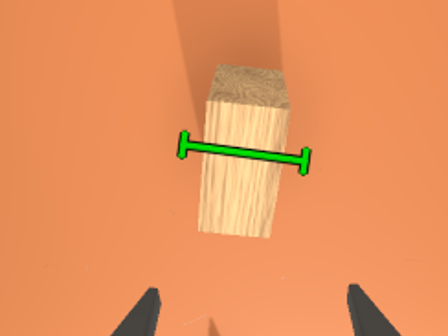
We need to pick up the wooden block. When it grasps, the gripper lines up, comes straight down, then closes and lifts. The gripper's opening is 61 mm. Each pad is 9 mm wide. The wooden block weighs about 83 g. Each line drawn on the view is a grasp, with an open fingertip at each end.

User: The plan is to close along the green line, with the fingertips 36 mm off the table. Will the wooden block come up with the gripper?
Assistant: Yes.
